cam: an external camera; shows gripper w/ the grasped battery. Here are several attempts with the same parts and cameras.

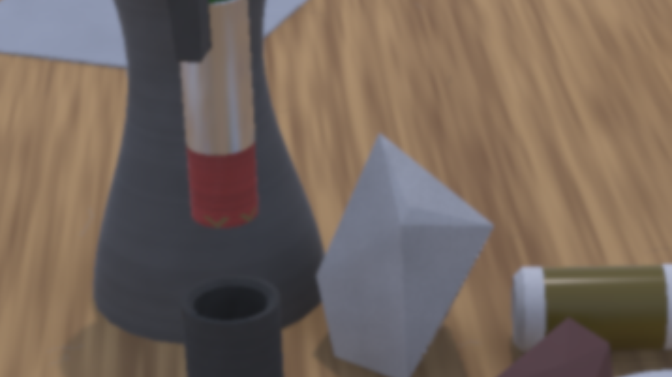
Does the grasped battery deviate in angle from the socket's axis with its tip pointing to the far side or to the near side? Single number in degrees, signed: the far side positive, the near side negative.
0
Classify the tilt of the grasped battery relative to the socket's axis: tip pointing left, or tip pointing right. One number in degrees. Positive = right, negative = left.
0
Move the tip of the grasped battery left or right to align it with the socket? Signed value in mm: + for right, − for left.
0.0

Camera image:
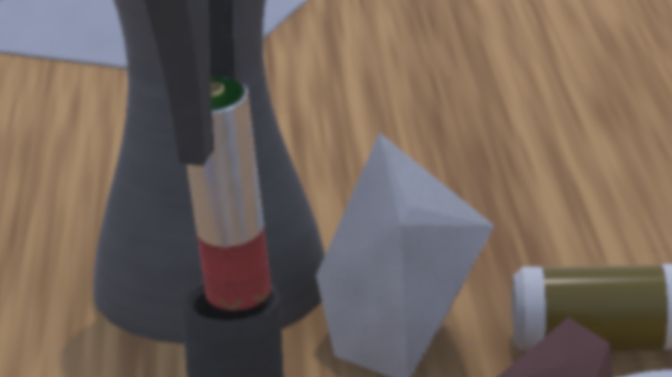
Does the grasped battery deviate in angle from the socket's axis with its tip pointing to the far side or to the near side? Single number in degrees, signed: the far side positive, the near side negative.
7
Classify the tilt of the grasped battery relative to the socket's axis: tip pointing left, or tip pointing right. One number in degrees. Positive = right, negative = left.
3
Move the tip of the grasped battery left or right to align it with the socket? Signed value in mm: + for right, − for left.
-1.9
